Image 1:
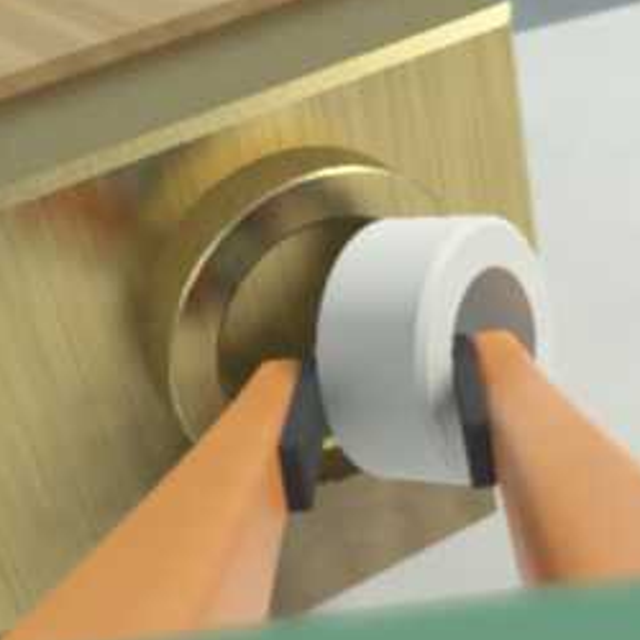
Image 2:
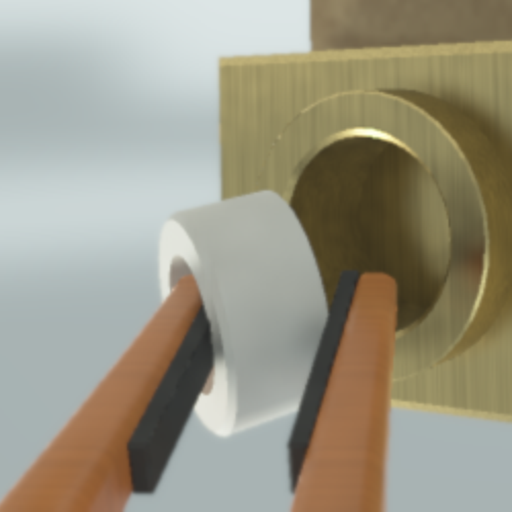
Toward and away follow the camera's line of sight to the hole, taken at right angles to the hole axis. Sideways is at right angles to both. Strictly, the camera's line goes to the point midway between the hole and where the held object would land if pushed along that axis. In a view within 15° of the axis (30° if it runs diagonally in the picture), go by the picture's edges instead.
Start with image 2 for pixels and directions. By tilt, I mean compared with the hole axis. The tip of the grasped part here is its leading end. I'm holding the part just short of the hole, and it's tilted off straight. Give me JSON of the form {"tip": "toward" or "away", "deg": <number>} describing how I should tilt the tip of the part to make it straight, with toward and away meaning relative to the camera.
{"tip": "away", "deg": 31}

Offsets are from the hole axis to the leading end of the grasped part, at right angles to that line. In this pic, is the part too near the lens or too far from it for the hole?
Too far

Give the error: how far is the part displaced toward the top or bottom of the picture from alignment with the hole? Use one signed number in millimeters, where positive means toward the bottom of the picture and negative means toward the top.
+5.9 mm

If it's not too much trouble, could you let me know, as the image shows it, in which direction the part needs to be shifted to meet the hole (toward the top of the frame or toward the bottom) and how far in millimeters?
Toward the top of the frame, 5.9 mm
